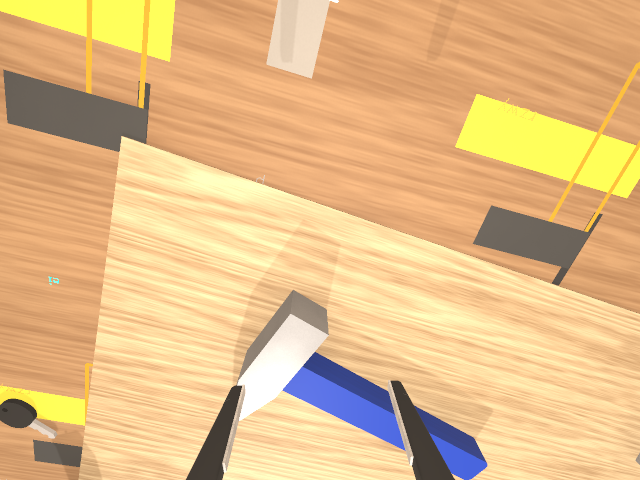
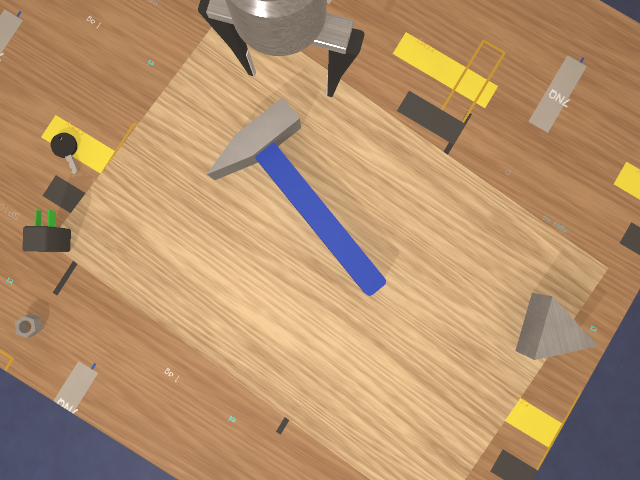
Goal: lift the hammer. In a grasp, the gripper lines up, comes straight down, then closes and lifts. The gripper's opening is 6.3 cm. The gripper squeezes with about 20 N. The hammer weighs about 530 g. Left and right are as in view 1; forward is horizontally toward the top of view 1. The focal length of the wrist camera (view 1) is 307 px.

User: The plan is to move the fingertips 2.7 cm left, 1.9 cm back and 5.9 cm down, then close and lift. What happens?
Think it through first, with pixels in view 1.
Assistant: Open fingertips: (223, 337) and (322, 334)
Their height above the table: 1.5 cm
Way in: clear.
The fingers overlap it by 1.2 cm from their tips.
Width at the pads: 3.2 cm
Once gripped, the pads press on it about 25° from head-on.
Weight: about 530 g
Center of mass: (287, 363), 2.4 cm horizontally from the middle of where it's gripped
That's more twist than the pads can resist.
Answer: It swings in the fingers, since they grip too far from its center of mass.

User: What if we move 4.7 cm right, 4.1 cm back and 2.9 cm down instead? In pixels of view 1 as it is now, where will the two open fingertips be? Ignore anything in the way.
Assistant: (343, 399) and (450, 396)

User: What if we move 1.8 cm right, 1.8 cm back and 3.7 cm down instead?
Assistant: (292, 358) and (401, 355)

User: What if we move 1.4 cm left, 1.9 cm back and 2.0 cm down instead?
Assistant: (229, 385) and (349, 382)

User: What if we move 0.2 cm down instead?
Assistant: (246, 385) and (386, 380)

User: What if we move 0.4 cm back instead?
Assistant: (246, 395) and (386, 390)

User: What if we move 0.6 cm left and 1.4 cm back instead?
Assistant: (235, 411) and (372, 407)

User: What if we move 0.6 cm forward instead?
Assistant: (243, 377) and (387, 372)
